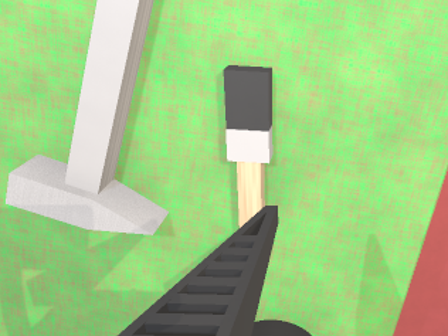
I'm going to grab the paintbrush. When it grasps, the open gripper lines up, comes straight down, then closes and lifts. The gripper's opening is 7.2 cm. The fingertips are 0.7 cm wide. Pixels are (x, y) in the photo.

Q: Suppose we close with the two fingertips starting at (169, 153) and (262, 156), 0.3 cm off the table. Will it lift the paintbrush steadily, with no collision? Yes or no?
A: No
